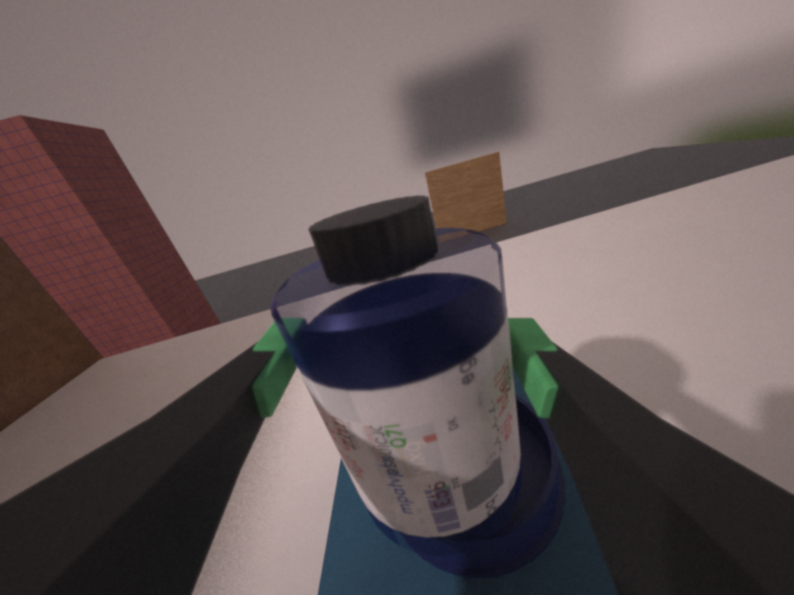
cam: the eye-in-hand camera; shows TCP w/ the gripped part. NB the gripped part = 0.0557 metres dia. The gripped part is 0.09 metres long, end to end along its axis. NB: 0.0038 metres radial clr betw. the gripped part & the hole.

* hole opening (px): [462, 442]
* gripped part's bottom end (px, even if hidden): [438, 464]
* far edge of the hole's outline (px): [444, 388]
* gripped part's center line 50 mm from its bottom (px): [407, 352]
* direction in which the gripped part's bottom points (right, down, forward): [0.23, 0.87, 0.43]
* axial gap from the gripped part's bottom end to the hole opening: 4.7 mm
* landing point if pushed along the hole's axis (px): [441, 472]
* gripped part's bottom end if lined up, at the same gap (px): [460, 434]
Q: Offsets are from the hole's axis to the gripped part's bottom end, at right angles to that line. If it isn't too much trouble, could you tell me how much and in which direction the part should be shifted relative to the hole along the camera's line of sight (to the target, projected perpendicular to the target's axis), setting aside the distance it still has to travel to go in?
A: 9.8 mm away from the camera
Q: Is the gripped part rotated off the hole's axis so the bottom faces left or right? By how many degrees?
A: left, 1°
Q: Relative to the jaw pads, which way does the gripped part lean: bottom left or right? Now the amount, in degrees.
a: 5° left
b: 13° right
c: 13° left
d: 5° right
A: b
